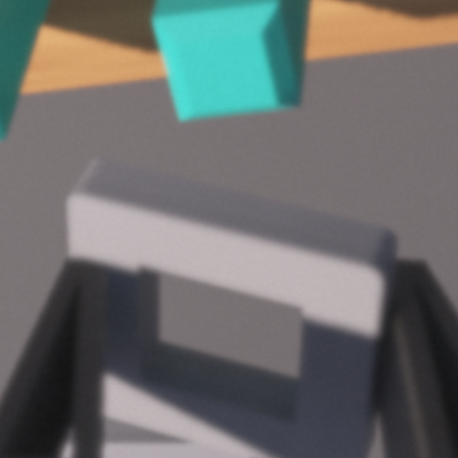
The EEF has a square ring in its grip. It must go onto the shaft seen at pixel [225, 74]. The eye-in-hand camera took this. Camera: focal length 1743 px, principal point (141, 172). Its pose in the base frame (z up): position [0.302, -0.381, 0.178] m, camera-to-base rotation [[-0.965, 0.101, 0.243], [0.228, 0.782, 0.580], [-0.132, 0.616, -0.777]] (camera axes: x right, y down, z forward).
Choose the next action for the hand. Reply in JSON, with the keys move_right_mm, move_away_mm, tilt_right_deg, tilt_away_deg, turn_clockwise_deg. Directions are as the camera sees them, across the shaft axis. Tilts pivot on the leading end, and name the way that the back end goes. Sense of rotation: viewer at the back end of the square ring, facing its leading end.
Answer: {"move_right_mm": -4.4, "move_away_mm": -11.0, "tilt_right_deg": 13, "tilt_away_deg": -4, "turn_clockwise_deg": -13}

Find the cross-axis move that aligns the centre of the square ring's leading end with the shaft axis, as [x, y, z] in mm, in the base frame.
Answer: [0.7, -11.9, 0.0]

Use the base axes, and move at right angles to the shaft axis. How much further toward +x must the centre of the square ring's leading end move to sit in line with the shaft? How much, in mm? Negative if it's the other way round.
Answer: 0.7

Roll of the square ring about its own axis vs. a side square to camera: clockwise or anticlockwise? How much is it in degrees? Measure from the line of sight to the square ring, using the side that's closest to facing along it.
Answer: 16° anticlockwise

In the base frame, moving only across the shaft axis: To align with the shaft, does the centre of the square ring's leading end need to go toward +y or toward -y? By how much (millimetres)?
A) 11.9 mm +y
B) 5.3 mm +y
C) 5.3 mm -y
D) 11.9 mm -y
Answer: D

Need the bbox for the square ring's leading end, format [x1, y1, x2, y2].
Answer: [91, 152, 400, 446]

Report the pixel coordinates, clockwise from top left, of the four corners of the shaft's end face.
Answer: (174, 43), (260, 33), (276, 104), (192, 114)

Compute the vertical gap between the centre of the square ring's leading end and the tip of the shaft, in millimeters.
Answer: 21.3

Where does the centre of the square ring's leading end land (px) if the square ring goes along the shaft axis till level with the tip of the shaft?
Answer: (255, 166)
